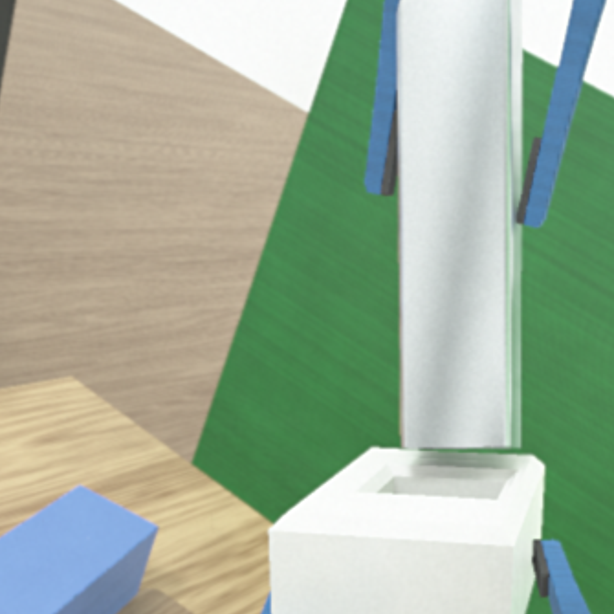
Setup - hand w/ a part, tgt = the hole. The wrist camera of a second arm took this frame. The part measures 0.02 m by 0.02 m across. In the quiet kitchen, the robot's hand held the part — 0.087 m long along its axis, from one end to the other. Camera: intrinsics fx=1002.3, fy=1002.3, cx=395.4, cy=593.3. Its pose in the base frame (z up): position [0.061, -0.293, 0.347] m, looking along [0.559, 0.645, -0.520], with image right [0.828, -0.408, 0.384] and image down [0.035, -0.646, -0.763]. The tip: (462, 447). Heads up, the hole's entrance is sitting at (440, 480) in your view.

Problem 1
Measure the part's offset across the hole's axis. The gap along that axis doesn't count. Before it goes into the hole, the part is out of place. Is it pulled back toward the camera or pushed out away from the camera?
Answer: Pushed out
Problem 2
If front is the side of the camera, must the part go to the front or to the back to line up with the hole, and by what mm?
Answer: To the front, 15.0 mm.
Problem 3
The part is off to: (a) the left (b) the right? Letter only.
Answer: b
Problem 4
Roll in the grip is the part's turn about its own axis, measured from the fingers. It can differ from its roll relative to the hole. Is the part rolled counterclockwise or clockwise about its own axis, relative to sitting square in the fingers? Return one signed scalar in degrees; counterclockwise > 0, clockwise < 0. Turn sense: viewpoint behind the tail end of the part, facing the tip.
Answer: -1
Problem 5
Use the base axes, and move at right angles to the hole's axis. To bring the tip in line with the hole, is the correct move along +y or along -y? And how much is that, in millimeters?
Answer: 10.2 mm -y
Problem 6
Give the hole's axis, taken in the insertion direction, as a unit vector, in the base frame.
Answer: [0.21, -0.40, -0.89]
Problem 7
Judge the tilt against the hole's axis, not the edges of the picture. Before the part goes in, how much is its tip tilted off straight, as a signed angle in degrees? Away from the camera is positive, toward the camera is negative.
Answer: -11°
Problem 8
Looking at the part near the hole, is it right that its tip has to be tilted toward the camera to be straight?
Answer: No
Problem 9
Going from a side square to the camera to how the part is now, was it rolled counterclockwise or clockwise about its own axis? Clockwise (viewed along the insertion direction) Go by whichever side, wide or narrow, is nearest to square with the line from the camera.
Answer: clockwise
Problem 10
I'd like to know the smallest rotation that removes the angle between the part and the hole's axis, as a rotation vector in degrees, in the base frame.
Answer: [10, -4, 4]
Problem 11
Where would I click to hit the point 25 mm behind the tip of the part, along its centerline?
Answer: (462, 311)
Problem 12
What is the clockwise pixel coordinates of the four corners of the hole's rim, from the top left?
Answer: (367, 490), (394, 465), (507, 471), (493, 497)
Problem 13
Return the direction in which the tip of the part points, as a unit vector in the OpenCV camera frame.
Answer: [0.01, 0.99, 0.13]
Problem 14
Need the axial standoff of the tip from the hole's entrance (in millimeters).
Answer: 3.0
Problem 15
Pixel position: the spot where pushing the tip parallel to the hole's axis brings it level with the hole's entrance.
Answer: (462, 463)
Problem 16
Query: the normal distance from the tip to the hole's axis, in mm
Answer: 15.5
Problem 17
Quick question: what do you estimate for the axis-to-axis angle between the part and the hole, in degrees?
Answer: 11
